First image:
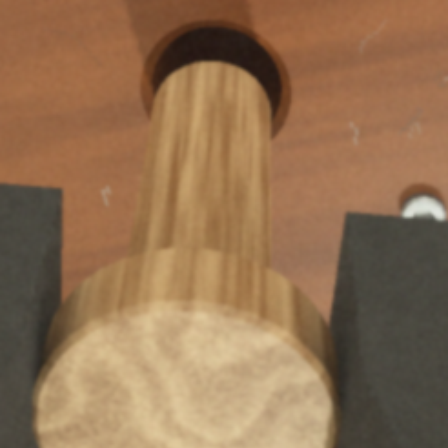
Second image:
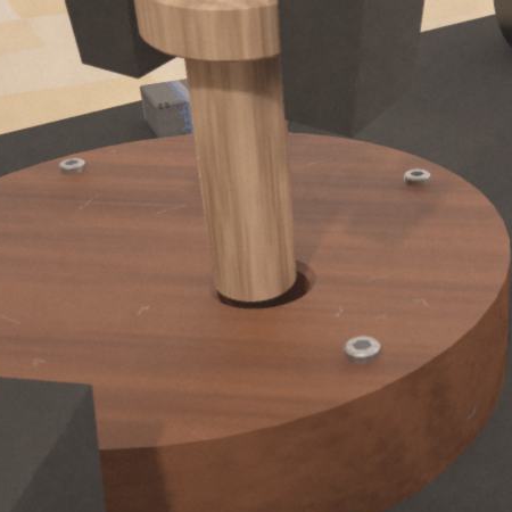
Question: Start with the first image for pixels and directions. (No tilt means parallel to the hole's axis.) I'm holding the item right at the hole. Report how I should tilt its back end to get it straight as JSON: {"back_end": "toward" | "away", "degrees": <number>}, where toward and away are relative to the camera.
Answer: {"back_end": "toward", "degrees": 4}

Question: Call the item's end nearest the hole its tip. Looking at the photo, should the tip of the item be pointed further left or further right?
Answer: It should be pointed further right.

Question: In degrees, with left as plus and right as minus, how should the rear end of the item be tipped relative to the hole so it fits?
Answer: +7°

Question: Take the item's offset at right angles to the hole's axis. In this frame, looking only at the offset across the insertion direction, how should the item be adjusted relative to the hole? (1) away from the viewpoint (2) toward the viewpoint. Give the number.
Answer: 2

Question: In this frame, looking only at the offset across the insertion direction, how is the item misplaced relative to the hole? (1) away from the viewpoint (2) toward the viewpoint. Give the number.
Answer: 1

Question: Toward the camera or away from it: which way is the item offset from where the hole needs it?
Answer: Away
